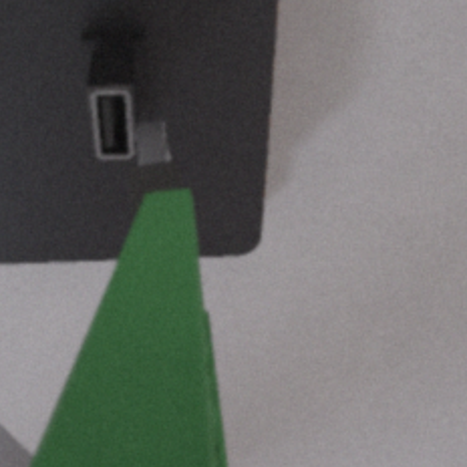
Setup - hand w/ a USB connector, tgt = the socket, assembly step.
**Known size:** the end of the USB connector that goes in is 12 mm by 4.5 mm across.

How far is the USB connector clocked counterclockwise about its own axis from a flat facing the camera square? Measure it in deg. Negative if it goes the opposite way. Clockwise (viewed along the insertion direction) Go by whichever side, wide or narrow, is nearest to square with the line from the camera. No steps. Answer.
3

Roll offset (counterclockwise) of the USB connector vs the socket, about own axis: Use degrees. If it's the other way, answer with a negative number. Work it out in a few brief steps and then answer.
Across its tip, its midline runs from [140, 153] to [168, 148]
Matched to the socket, that would run from [140, 151] to [168, 149]
So it's rolled about 7° counterclockwise
Answer: 7

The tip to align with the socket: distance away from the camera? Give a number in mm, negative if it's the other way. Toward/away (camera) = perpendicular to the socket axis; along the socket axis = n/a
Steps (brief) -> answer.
Tip at [154, 150], socket at [112, 125]
Gap along the axis ≈ 7.8 mm
Pushed straight in, it lands at [154, 123]
Its miss has a component of 3.6 px closer to the camera
Scale that way ≈ 4.92 px/mm
Offset = 3.6 / 4.92 = 0.7 mm
Answer: 0.7

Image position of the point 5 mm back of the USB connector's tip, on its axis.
[156, 171]

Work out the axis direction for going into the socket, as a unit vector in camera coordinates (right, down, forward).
[-0.04, -0.56, 0.83]

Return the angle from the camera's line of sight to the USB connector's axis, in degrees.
41

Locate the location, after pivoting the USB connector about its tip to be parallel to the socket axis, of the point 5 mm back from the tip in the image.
[154, 169]

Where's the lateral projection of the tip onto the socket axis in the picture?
[110, 152]
